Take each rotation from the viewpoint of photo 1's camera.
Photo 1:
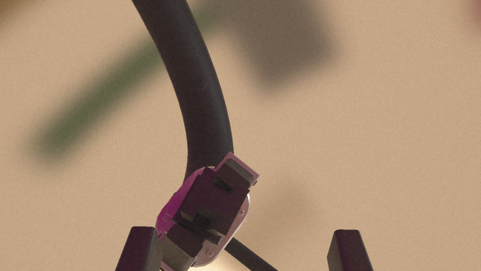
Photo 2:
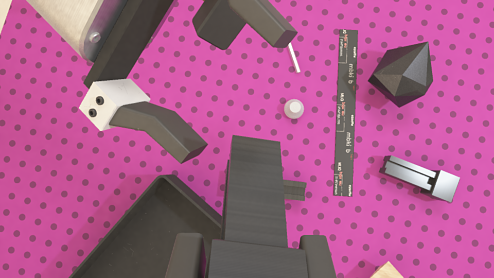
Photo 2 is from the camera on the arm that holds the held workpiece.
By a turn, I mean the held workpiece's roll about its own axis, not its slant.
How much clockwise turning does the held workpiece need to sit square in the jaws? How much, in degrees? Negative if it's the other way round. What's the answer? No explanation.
10
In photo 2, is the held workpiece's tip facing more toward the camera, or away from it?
Away
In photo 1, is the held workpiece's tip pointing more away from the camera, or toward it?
Toward
